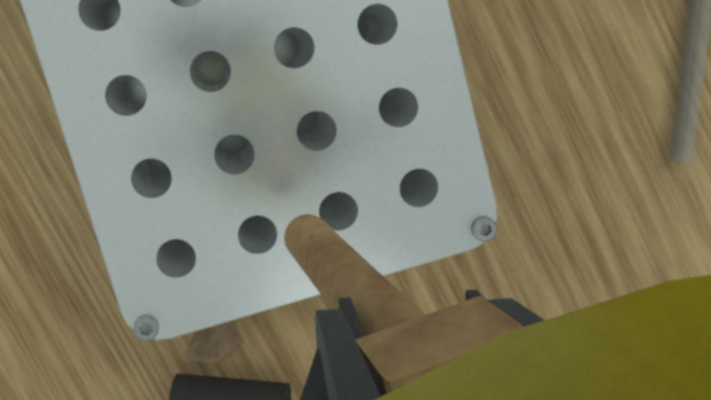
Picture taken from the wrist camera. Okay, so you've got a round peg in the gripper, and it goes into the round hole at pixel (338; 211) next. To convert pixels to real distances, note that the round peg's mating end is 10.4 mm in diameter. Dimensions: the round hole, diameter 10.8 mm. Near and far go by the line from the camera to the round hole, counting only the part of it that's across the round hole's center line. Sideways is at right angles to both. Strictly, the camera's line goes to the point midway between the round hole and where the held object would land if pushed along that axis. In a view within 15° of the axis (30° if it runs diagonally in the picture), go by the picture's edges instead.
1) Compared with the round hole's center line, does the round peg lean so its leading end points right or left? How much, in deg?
Left, 6°
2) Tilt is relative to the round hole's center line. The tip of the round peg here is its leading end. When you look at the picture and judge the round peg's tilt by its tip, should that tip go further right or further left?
The tip should go further right.
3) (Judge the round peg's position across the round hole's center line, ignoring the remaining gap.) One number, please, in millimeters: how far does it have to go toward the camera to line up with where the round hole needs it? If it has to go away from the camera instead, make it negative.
-8 mm
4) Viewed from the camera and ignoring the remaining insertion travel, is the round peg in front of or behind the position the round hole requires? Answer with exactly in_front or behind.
in_front
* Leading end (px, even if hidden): [305, 235]
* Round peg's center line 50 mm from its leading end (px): [379, 318]
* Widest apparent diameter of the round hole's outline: 40 px
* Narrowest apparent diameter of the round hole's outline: 38 px
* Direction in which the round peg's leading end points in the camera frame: [-0.17, -0.11, 0.98]
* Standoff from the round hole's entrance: 30 mm
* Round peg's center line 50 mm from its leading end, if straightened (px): [345, 321]
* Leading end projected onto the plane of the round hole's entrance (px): [291, 205]
